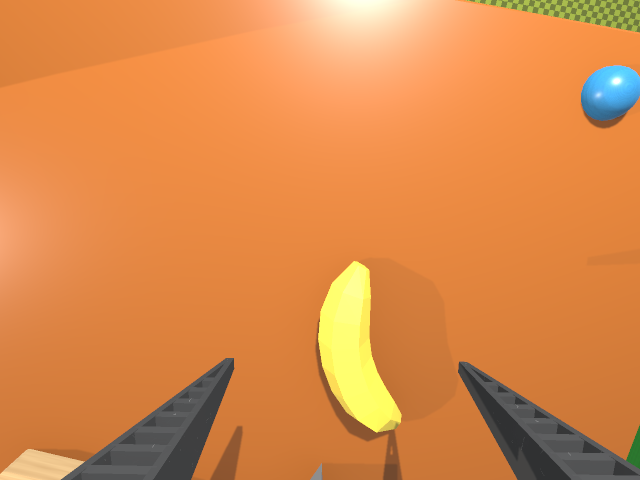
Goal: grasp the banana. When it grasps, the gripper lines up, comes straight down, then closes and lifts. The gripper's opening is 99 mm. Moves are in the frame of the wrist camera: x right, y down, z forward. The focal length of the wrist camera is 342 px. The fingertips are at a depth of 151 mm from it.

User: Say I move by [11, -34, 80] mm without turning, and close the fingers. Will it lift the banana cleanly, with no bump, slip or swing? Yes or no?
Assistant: No

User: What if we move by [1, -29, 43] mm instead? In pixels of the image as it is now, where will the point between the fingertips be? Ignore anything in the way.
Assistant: [342, 285]

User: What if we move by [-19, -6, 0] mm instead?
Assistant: [302, 352]
